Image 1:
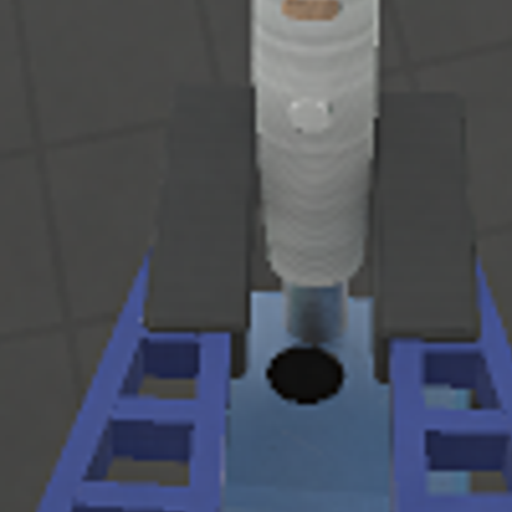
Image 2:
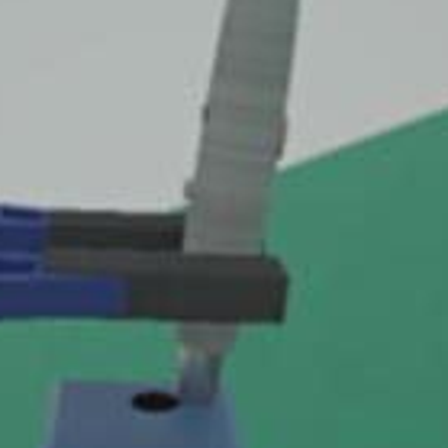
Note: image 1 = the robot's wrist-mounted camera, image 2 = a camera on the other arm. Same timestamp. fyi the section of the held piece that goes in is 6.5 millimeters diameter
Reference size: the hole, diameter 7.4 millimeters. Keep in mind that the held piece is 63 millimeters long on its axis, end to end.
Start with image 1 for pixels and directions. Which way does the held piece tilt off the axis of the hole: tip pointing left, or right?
right
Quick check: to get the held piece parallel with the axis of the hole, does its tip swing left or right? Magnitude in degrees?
left, 2.2°
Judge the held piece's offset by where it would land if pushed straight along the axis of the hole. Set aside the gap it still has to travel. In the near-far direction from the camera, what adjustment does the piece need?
Move it nearer the camera.
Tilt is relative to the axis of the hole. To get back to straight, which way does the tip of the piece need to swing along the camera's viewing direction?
Away from the camera
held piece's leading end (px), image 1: (316, 324)
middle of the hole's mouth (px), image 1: (305, 374)
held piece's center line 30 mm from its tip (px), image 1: (315, 84)
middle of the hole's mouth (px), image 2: (155, 401)
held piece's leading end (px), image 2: (195, 397)
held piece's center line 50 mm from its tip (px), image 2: (253, 60)
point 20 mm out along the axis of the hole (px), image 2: (158, 274)
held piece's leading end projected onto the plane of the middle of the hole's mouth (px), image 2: (195, 403)
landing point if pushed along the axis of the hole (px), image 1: (315, 330)
